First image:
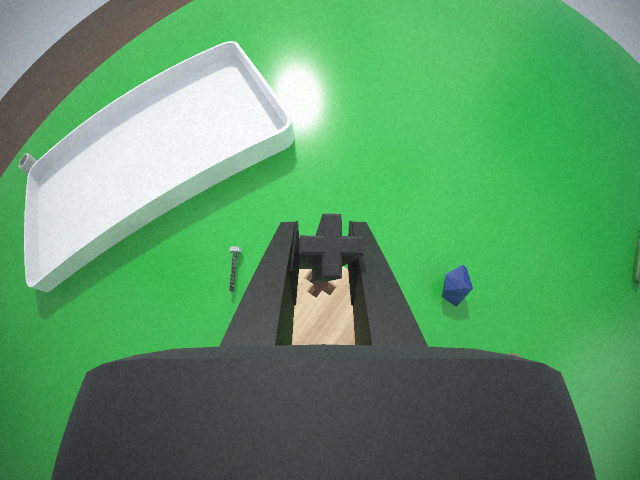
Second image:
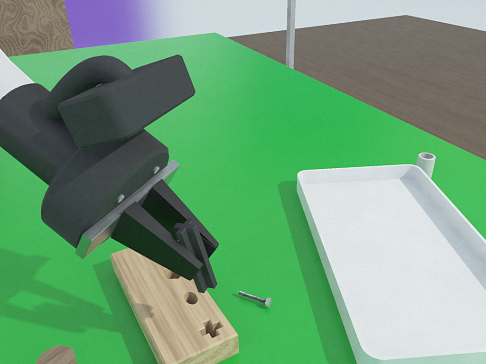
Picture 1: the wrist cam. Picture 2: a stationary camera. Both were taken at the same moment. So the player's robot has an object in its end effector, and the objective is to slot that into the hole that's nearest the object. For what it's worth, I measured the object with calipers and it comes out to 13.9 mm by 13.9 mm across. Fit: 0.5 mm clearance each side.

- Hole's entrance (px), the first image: [320, 282]
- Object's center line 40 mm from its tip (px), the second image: [188, 236]

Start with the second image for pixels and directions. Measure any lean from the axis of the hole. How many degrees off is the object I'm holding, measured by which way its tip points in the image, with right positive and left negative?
12°
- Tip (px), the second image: [206, 285]
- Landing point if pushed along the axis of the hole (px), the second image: [210, 328]
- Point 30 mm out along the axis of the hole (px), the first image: [318, 268]
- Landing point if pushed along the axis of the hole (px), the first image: [320, 282]
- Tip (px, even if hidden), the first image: [317, 263]

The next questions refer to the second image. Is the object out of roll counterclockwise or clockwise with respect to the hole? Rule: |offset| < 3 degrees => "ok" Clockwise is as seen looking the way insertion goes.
Counterclockwise
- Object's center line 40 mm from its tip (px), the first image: [328, 249]
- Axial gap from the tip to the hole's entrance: 38.3 mm
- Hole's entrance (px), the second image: [210, 328]

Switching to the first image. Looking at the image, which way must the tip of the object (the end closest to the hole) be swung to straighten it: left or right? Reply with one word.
right

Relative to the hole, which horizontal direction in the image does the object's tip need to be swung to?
Right
